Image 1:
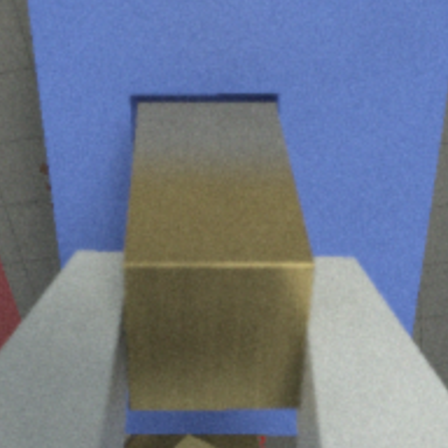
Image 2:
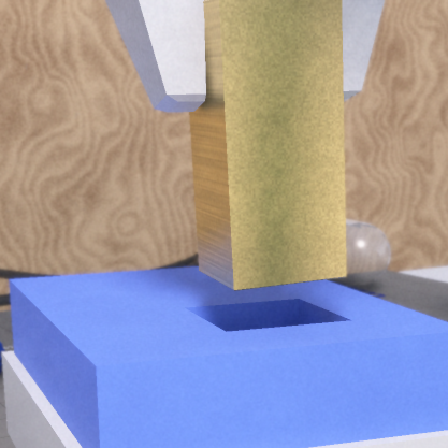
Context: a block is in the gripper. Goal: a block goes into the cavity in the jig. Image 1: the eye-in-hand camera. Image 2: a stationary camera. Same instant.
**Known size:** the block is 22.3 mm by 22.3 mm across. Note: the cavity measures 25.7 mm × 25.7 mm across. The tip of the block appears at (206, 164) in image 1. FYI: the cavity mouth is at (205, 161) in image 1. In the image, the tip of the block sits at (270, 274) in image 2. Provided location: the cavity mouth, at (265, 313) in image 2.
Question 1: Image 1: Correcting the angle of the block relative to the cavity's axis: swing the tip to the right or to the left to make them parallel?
Right

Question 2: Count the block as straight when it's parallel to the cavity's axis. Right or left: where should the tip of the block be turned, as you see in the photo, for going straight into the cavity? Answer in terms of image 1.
right

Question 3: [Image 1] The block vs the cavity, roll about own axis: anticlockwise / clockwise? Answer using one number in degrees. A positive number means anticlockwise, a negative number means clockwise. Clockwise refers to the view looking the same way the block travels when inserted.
-2

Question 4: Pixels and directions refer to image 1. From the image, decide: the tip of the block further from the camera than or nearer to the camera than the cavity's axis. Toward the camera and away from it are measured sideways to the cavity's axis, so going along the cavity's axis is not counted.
Nearer

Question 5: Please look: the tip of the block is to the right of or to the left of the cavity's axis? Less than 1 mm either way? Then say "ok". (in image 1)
ok
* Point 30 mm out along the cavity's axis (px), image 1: (200, 250)
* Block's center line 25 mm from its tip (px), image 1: (210, 238)
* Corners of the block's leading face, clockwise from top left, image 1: (138, 101), (275, 102), (268, 222), (141, 222)
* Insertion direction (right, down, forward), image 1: [0.03, -0.56, 0.82]
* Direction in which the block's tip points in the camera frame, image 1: [-0.02, -0.55, 0.84]
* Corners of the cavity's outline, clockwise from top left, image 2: (184, 307), (298, 298), (352, 320), (226, 331)
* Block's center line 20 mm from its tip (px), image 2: (265, 169)
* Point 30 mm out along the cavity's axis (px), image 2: (264, 159)
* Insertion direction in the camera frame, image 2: [0.02, 0.96, 0.28]
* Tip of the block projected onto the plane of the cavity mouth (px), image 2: (270, 317)
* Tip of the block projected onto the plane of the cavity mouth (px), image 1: (207, 142)
